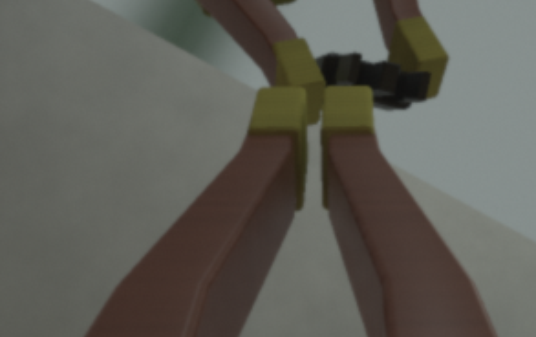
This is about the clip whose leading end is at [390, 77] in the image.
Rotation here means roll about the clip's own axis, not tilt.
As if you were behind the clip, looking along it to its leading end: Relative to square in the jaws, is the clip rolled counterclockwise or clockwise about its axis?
Counterclockwise
